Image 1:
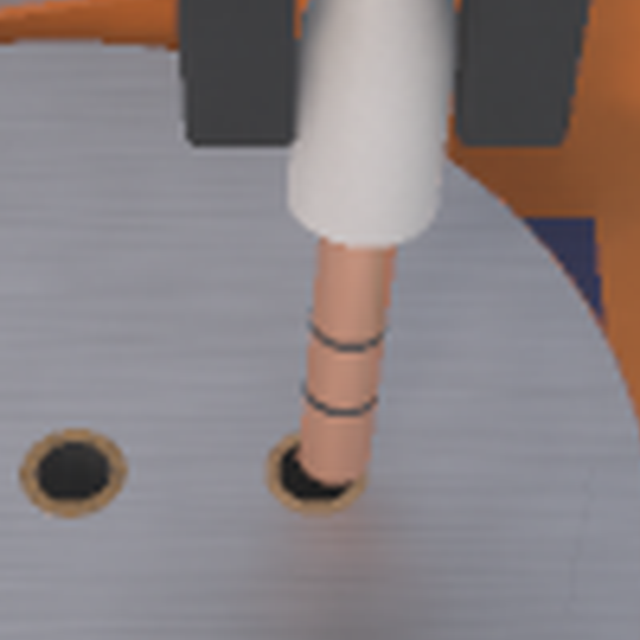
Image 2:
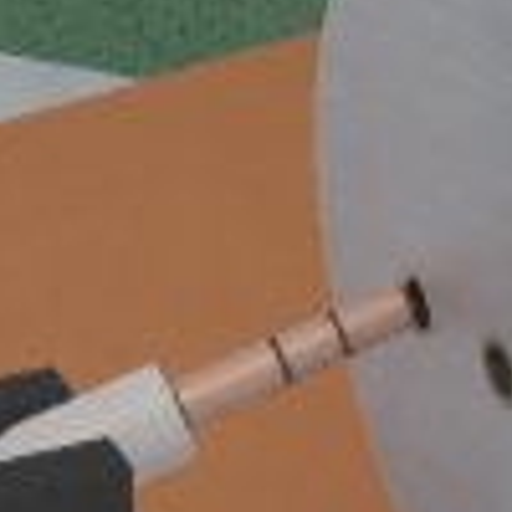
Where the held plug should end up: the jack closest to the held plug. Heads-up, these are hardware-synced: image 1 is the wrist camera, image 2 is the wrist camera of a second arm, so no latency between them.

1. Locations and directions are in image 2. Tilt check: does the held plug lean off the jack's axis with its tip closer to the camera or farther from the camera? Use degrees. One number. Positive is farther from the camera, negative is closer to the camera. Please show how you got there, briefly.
If it were straight, the held plug would be seen about 69° from end-on
It's seen about 78° from end-on
Its rear end leans 78 - 69 = 9° farther from the camera, so its tip points closer to the camera
Final answer: -9

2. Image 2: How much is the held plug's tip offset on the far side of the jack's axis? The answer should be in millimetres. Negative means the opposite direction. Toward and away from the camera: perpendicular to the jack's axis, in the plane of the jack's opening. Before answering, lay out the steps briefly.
Image 2: tip at (408, 302), jack at (417, 303)
Image 1: tip at (333, 465), jack at (316, 471)
Let g be the gap along the axis, d the offset away from image 2's camera, and s the offset downward in image 2
s ≈ -0.5 mm
In image 2 it looks 1.1 mm out along the axis: 0.93 g + 0.36 d = 1.1
In image 1 it looks 1.5 mm across the axis (right is positive): 0.87 d - 0.49 s = 1.5
Solving: g = 0.6 mm, d = 1.4 mm
Final answer: 1.4

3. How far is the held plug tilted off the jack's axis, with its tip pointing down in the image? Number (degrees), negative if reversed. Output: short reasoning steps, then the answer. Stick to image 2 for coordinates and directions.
Tip at (408, 302)
30 mm back along its center line: (173, 410)
If it were straight, that would be at (168, 376)
The difference has a component of 34.6 px down in the image
At about 8.56 px/mm, that's 34.6 / 8.56 = 4.0 mm
Its rear end leans asin(4.0 / 30) = 8° that way, so its tip points up in the image
Final answer: -8
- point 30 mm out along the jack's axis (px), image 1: (319, 256)
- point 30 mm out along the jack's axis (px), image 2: (177, 377)
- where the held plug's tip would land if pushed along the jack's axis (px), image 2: (412, 301)
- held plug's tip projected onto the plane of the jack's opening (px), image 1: (333, 469)

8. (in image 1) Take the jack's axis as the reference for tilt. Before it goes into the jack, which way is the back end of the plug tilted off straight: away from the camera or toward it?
The back end is tilted 11° away from the camera.

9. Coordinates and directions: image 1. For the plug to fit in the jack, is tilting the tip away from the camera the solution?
Yes

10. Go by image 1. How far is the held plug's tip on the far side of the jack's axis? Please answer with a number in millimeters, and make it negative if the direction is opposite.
0.3

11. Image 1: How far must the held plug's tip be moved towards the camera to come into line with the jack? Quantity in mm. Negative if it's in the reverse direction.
0.3
